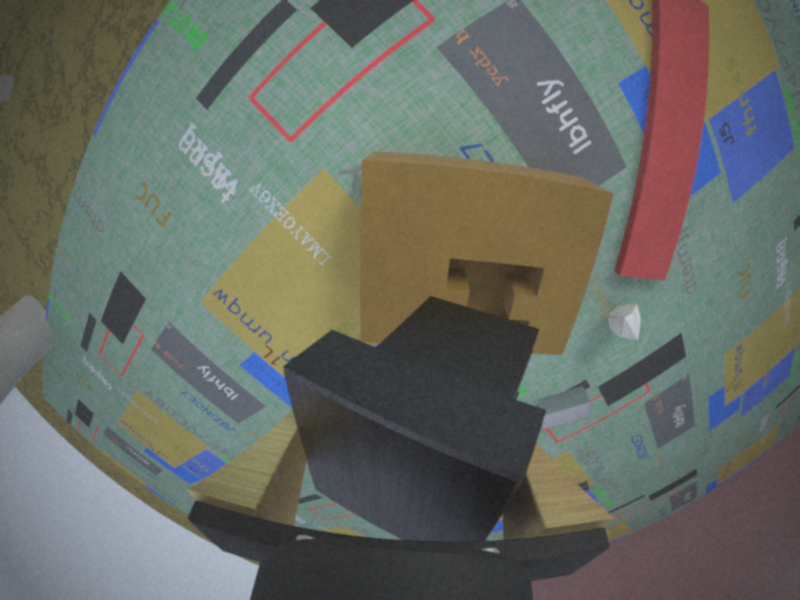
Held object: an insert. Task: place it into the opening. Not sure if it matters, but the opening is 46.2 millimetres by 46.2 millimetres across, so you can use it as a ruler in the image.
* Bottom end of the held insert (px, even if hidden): [475, 355]
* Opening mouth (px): [490, 305]
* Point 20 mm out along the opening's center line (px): [496, 328]
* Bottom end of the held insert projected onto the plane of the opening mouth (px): [466, 302]

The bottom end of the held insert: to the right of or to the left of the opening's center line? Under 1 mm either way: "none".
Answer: Left

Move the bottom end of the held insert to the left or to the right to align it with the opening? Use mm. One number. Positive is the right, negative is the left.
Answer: 11.2

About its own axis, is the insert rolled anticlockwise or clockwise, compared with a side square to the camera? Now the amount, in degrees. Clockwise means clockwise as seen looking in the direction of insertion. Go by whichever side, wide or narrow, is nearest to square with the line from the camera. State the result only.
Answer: 16° anticlockwise

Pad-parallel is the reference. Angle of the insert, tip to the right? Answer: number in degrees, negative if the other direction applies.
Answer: 26

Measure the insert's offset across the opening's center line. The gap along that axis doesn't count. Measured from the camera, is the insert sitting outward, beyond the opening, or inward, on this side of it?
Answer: Inward

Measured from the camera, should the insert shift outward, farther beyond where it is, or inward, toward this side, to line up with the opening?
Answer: Outward

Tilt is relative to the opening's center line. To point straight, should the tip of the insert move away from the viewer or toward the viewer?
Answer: toward

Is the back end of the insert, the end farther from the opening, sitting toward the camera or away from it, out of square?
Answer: Toward the camera

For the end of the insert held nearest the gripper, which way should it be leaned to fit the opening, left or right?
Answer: right

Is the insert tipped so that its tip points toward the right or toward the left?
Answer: Its tip points toward the right.

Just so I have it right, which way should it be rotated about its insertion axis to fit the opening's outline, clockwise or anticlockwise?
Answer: Clockwise
